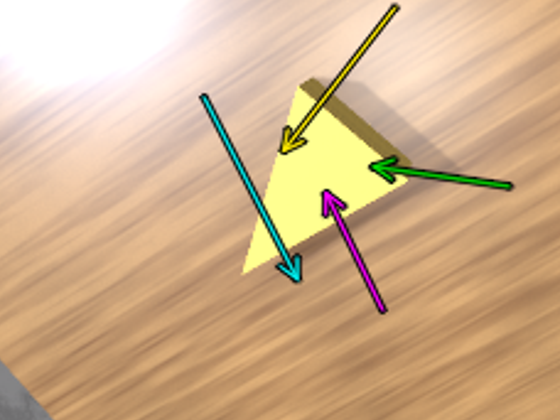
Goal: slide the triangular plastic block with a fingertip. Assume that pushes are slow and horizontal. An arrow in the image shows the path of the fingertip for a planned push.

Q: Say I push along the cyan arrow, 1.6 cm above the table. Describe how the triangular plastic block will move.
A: It slides, and turns counterclockwise by about 40° (seen from above).
